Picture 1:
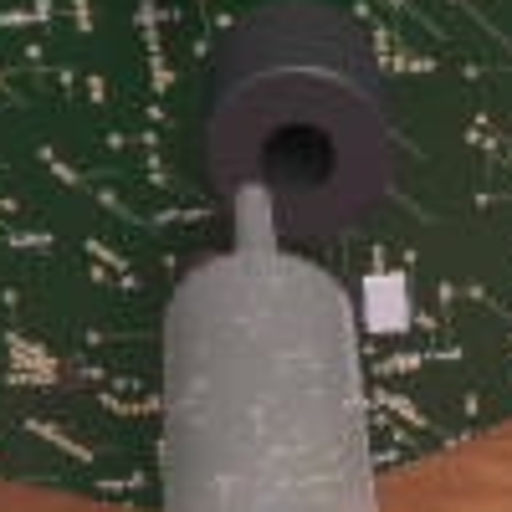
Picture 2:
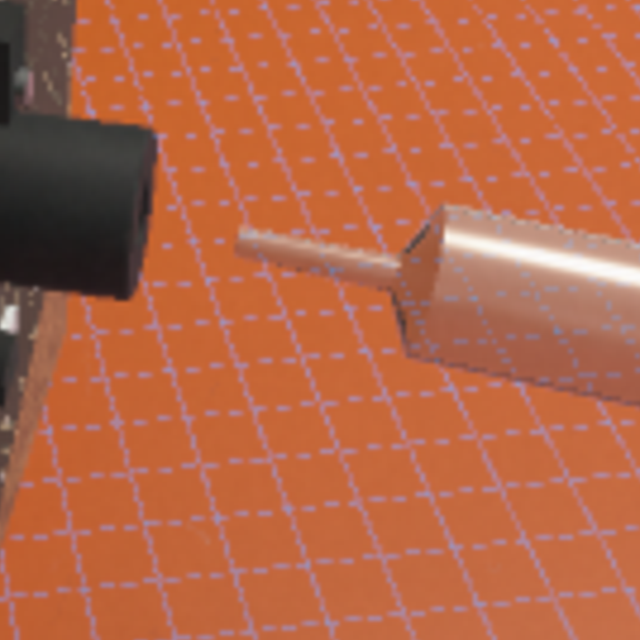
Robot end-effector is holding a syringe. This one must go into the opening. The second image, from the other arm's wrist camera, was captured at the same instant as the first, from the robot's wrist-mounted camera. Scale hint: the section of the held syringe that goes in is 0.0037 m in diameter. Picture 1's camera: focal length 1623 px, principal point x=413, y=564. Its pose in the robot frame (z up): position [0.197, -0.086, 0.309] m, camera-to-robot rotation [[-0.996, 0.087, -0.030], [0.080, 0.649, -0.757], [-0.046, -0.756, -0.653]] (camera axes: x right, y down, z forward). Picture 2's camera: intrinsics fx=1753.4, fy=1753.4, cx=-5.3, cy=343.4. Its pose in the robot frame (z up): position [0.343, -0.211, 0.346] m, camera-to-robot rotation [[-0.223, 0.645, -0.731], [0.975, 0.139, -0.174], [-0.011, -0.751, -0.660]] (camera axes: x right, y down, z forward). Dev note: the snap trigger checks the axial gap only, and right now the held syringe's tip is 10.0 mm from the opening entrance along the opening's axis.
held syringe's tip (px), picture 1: x=252, y=198
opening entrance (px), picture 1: x=298, y=158
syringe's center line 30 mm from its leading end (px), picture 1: x=264, y=421
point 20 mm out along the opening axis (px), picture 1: x=304, y=265
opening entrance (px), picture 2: x=143, y=214
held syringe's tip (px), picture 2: x=236, y=241
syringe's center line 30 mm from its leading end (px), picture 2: x=540, y=305
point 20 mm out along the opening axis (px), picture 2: x=340, y=239
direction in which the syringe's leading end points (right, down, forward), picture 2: [-0.97, -0.21, 0.09]
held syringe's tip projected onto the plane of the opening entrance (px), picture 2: x=137, y=228
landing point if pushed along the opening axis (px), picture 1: x=252, y=148
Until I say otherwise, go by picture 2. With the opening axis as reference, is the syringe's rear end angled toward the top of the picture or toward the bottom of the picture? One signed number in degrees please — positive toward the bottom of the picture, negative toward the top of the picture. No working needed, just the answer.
5
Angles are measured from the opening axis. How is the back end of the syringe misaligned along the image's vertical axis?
Tilted down
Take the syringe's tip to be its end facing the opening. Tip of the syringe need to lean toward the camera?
No
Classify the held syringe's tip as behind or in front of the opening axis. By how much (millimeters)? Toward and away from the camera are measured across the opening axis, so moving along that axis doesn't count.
in front, 4.2 mm
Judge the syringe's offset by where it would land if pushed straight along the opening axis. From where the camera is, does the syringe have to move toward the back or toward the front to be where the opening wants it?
back
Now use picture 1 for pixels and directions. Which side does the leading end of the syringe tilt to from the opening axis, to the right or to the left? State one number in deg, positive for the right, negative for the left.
-1
